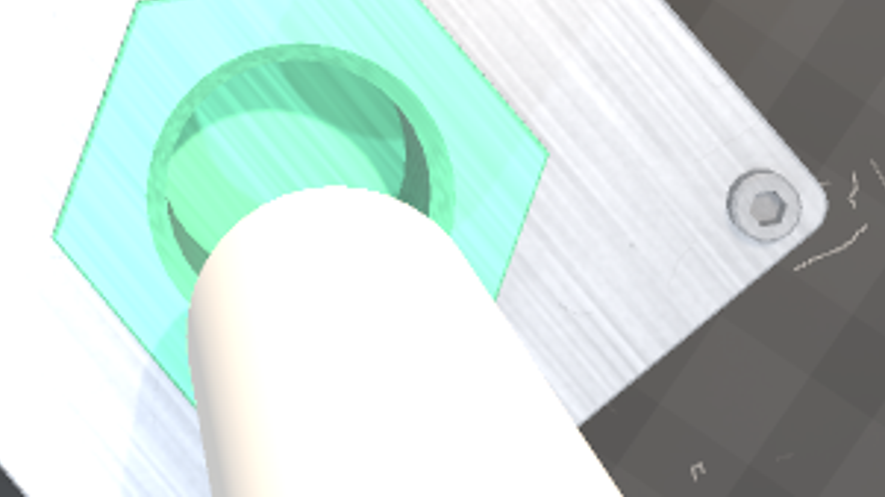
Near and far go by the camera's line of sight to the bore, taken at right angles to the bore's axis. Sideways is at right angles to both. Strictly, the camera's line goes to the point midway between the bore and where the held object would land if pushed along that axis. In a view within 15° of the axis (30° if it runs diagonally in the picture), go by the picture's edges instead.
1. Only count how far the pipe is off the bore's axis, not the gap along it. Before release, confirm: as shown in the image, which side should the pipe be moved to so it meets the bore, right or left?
Right
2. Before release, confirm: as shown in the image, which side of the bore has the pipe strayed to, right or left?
Left
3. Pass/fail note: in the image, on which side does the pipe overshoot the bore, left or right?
Left
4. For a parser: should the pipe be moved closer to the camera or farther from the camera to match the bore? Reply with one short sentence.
It should be moved closer to the camera.
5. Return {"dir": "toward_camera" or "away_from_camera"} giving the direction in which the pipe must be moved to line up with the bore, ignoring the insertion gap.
{"dir": "toward_camera"}
